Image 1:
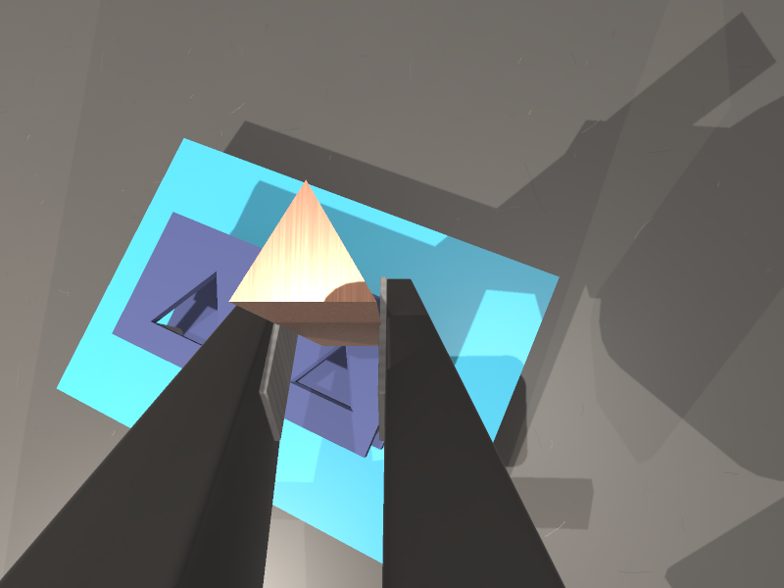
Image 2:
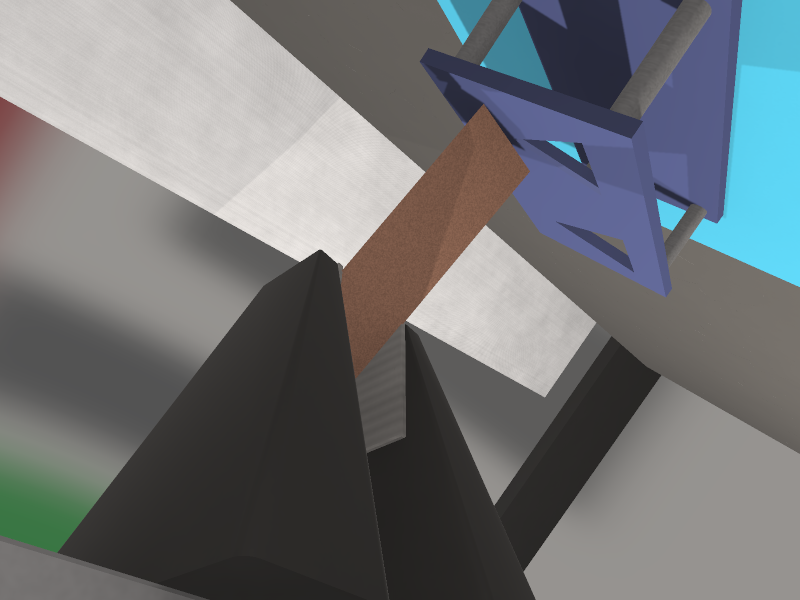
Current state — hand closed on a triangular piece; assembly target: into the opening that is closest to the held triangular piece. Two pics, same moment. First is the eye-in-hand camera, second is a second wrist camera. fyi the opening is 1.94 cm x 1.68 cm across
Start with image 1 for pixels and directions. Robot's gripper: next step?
Swing the triangular piece's tail end 9.6° away from the camera, pivoting on its leading end. Turn it 23.7° clockwise, as seen from its tail end. Move the triangular piece 16.4 mm down in the image and 2.5 mm away from the camera. Then guide it straight in.

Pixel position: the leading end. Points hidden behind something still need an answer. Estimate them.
(353, 327)

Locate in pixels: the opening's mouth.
(329, 377)

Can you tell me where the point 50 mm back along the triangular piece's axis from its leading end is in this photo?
(336, 304)

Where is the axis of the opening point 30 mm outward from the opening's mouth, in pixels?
(295, 371)

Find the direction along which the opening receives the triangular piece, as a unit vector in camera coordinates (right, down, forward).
[0.16, 0.20, 0.97]

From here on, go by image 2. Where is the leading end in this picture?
(491, 137)

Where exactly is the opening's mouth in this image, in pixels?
(564, 160)

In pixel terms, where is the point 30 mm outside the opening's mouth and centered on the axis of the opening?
(479, 286)

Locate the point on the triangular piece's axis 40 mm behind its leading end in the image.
(370, 280)

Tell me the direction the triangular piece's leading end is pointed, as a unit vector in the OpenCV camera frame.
[0.64, -0.77, 0.07]

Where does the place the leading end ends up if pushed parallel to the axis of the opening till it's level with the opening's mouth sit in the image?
(496, 129)

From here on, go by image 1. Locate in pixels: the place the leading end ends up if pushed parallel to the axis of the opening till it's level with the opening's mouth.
(355, 328)

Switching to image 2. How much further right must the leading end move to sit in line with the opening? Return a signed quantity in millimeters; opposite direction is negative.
14.9
